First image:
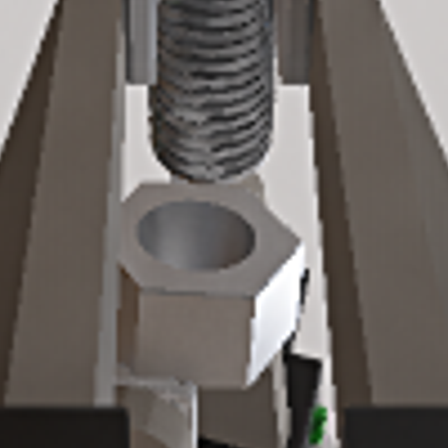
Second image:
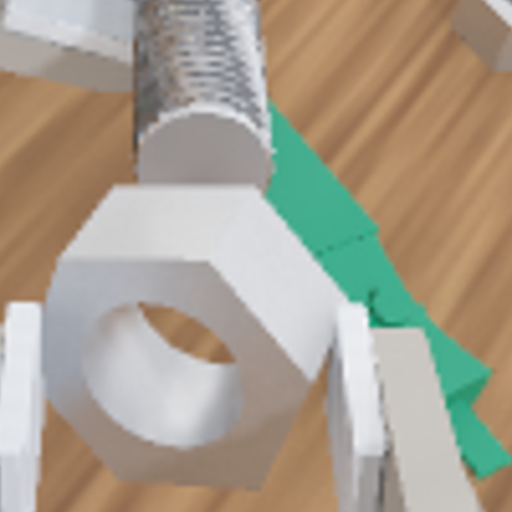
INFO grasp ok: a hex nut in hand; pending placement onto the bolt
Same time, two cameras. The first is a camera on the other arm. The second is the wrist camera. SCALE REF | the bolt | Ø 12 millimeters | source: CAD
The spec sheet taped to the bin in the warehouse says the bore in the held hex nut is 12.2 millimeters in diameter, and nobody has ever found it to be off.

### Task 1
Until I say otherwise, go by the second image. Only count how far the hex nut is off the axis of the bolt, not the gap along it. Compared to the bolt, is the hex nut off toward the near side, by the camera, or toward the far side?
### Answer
Toward the far side, 1.5 mm.
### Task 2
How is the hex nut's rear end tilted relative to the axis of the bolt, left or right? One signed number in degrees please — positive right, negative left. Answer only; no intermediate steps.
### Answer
-20.4
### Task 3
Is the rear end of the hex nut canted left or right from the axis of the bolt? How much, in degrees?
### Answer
20.4° left
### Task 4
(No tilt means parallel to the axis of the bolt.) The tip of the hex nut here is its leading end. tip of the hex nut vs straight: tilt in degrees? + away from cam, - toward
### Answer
+3.0°
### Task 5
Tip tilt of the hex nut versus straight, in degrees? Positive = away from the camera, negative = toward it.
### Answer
+3.0°
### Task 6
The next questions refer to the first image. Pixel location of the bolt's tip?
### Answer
(210,138)
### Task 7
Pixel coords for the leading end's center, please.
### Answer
(196,234)
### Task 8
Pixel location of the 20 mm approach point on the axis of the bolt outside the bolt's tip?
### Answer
(209,267)
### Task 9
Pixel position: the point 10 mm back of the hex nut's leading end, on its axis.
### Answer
(189,320)
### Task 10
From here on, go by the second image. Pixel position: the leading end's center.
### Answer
(209,297)
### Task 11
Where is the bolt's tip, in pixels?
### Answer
(202,169)
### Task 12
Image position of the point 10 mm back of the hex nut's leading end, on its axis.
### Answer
(162,375)
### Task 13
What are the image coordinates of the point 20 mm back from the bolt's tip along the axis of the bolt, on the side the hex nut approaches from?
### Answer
(208,320)
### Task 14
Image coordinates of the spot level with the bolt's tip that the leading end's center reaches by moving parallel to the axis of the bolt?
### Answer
(205,183)
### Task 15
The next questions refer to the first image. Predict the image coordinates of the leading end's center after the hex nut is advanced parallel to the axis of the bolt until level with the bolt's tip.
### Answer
(196,133)
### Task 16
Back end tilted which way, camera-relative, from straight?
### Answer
Toward the camera.
